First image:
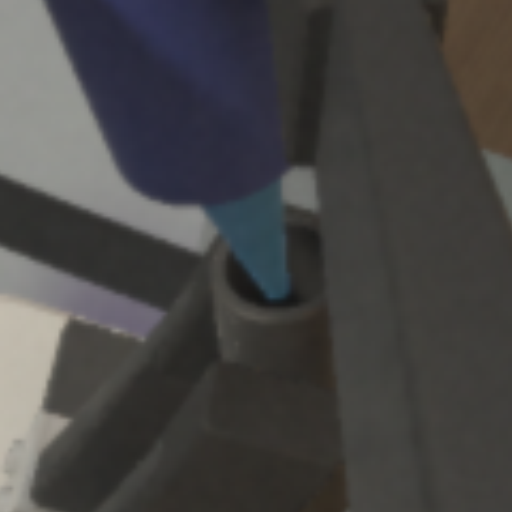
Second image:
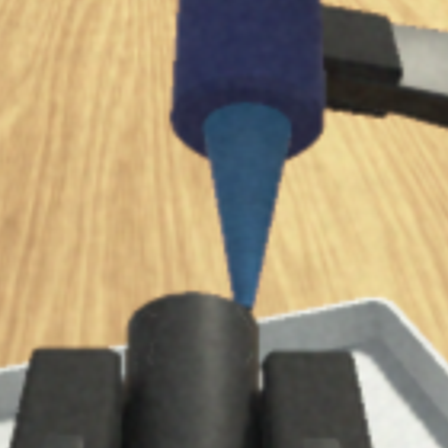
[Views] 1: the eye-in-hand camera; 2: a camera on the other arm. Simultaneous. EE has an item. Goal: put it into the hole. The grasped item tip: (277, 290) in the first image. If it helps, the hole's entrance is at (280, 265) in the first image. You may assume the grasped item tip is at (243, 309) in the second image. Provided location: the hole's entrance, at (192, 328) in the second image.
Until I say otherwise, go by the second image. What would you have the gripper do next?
Tilt the item's tail end 9° farther from the camera, pivoting on its leading end. Shift the item 5 mm left and 1 mm closer to the camera. Then slide it straight in.
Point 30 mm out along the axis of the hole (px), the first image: (260, 39)
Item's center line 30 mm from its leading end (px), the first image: (194, 69)
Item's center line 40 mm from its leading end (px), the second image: (249, 11)
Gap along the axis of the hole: 3 mm
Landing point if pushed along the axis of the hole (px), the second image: (244, 331)
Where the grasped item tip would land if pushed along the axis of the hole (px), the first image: (278, 308)
